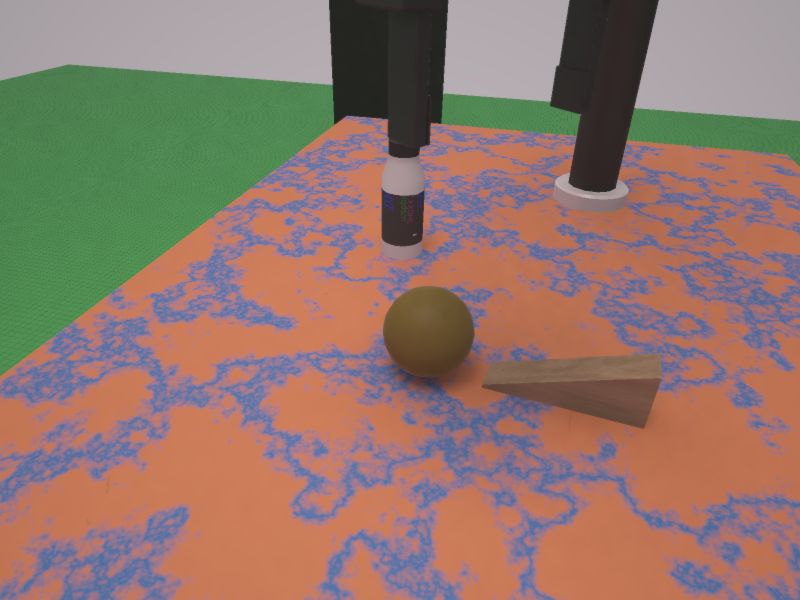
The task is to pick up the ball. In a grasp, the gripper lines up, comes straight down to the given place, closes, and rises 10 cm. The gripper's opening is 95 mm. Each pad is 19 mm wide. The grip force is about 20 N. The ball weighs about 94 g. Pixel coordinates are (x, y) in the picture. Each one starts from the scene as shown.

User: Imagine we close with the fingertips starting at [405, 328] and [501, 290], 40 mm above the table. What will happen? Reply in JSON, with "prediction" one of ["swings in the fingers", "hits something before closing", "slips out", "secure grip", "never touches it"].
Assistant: {"prediction": "hits something before closing"}

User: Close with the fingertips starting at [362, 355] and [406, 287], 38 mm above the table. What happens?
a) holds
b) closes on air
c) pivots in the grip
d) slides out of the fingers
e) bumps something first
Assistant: d

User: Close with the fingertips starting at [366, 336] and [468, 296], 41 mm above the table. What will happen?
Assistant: It's held firmly, and lifts cleanly.

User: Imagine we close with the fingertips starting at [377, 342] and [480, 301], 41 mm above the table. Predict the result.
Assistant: It's held firmly, and lifts cleanly.

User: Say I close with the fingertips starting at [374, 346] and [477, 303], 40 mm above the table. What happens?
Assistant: It's held firmly, and lifts cleanly.
